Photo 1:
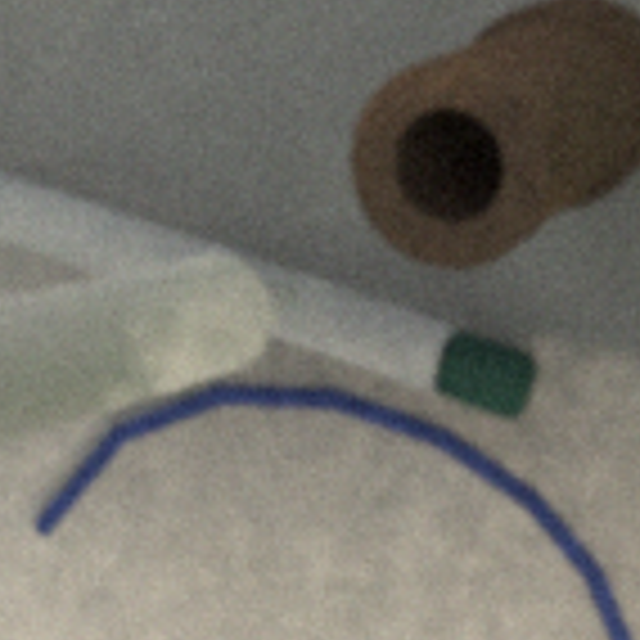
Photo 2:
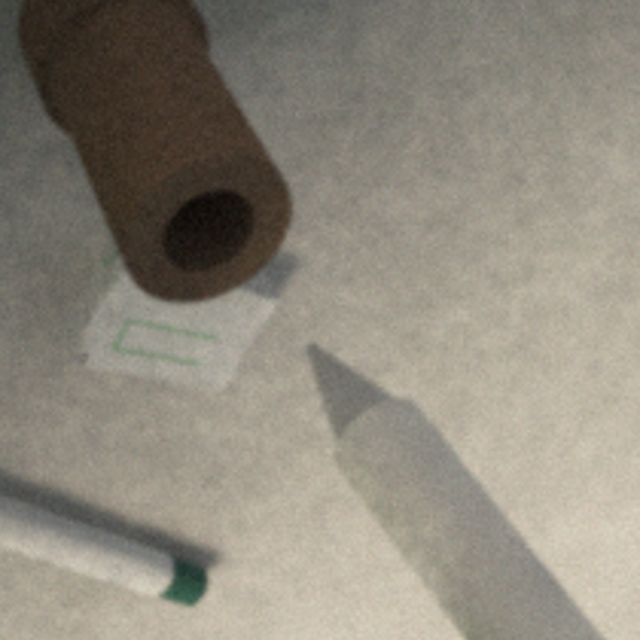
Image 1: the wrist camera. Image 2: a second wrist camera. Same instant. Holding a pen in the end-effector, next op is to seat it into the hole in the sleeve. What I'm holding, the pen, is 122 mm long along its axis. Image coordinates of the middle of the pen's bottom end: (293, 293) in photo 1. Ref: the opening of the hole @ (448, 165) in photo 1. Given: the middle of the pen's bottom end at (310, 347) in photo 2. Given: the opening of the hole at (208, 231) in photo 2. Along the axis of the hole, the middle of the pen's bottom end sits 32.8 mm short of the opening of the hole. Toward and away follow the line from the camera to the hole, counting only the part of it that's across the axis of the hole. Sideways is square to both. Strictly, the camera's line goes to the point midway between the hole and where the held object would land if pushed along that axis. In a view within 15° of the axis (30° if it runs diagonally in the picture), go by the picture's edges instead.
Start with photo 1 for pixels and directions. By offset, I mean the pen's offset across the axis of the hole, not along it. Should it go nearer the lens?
Yes
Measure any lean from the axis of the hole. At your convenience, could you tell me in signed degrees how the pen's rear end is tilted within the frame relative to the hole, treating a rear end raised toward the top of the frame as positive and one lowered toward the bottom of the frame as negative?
+7°
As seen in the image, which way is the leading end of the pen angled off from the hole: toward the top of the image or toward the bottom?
bottom
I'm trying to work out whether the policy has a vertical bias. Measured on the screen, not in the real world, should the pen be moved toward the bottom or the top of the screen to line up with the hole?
Top
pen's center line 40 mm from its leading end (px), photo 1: (42, 360)
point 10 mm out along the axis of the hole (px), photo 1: (419, 182)
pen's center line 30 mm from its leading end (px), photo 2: (467, 553)
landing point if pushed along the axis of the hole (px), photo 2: (215, 177)
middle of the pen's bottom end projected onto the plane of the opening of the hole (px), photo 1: (407, 223)
